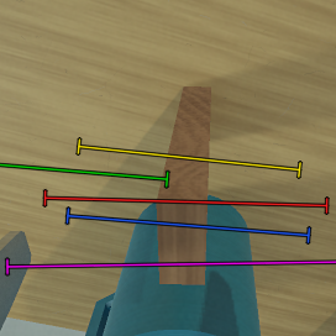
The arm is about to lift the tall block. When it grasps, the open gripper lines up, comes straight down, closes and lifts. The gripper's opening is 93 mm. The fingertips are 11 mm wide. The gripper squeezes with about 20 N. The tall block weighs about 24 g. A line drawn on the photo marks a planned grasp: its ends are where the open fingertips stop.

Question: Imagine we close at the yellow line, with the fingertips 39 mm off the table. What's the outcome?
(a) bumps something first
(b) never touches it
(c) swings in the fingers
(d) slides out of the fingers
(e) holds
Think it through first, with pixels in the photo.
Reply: Open fingertips: [78, 146] and [299, 169]
Way in: clear.
The fingers overlap it by 56 mm from their tips.
Width at the pads: 14 mm
Once gripped, the pads press on it head-on.
Weight: about 24 g
Center of mass: [191, 161], 3 mm horizontally from the middle of where it's gripped
The pads can hold that.
Answer: e
